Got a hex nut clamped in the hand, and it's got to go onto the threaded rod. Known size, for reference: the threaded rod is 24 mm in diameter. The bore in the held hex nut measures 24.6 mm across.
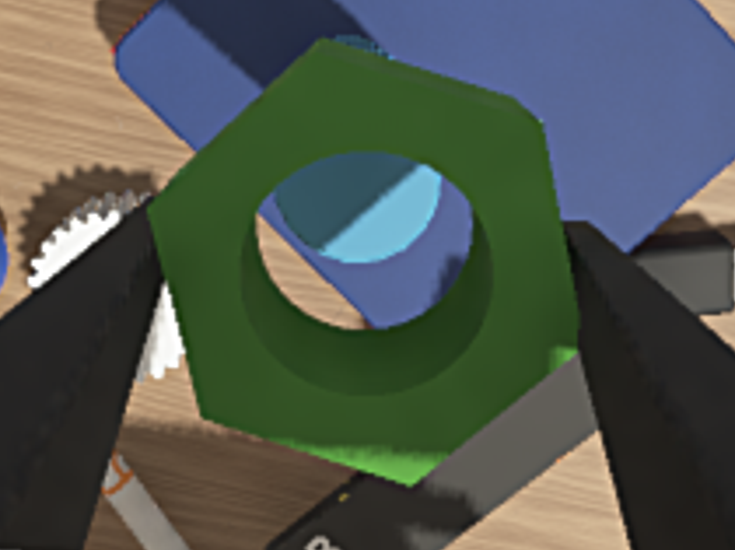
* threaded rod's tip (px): [357, 183]
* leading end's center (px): [363, 227]
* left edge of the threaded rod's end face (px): [278, 182]
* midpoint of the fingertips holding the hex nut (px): [365, 224]
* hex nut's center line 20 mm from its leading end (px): [365, 275]
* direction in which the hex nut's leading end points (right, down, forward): [0.07, -0.20, 0.98]
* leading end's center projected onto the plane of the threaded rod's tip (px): [357, 173]
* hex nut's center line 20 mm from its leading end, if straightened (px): [370, 284]
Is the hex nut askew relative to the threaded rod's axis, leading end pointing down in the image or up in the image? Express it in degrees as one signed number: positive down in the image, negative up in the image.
2.4
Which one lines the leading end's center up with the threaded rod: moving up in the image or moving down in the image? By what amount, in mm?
down, 1 mm
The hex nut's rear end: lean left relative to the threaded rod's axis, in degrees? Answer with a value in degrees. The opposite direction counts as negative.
1.4
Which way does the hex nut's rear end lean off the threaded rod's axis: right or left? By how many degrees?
left, 1.4 degrees
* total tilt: 2.8 degrees
